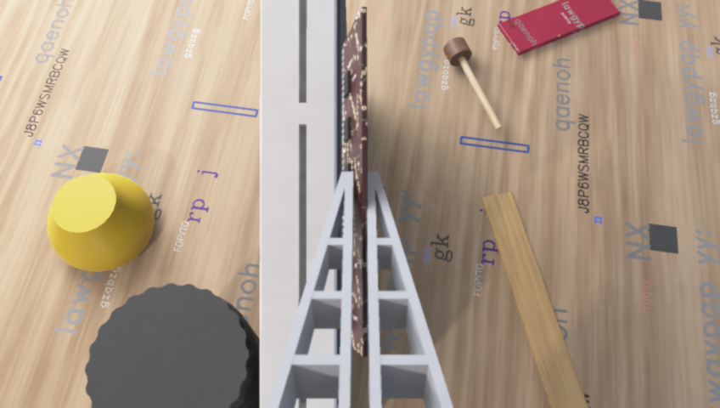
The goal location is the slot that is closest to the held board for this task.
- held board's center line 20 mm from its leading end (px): (355, 183)
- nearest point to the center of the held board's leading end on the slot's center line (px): (300, 267)
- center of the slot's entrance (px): (302, 265)

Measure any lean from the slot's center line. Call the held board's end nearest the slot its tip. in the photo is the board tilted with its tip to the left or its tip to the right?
left

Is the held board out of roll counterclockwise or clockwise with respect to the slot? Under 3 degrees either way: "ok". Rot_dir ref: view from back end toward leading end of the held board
ok
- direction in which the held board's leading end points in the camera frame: [-0.18, 0.07, 0.98]
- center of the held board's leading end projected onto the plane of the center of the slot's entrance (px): (345, 191)

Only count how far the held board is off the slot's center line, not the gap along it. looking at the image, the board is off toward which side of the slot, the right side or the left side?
the right side

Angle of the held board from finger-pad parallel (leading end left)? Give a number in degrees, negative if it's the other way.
+10.2
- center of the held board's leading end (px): (344, 190)

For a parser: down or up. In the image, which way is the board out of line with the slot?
up

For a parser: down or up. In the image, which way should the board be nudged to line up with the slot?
down

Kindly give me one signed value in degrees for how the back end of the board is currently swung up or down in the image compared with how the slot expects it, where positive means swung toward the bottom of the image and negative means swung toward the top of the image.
-2.8°

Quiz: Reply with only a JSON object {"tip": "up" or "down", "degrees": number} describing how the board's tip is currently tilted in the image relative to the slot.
{"tip": "down", "degrees": 2.8}
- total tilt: 10.6 degrees
